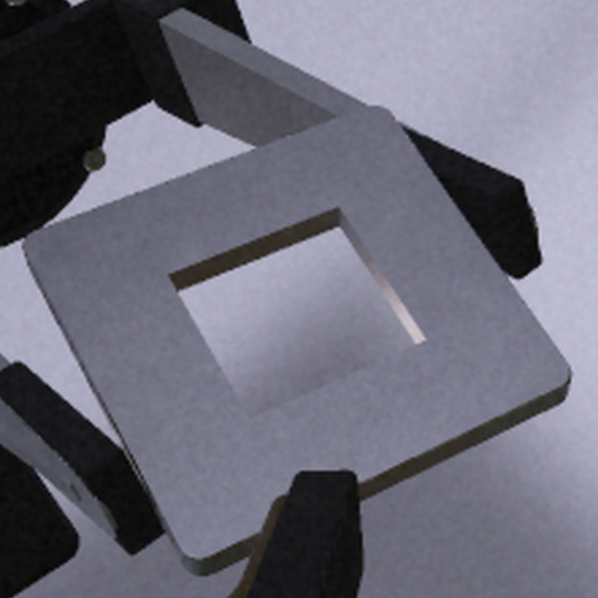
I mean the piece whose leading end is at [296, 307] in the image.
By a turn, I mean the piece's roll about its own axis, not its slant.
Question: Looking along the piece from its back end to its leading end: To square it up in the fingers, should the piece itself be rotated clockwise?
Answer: yes

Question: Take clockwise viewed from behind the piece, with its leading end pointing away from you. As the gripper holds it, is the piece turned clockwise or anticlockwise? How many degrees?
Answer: anticlockwise, 12°

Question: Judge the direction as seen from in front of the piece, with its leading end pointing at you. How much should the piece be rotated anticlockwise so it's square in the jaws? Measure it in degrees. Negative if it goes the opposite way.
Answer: 12

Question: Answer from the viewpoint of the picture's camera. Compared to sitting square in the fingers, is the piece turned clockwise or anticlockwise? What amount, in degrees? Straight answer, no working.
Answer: clockwise, 12°
